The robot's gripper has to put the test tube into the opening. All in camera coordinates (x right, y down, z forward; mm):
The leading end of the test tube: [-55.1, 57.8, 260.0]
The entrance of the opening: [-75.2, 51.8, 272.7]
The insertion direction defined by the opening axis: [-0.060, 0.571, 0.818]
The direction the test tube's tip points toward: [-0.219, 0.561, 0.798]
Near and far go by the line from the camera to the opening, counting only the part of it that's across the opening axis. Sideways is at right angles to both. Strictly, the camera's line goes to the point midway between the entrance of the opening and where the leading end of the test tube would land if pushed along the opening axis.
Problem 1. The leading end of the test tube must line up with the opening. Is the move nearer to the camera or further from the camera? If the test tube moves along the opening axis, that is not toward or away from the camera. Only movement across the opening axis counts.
Further
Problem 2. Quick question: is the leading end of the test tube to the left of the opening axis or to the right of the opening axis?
Right
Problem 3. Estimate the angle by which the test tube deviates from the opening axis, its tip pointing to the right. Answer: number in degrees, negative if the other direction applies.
-8
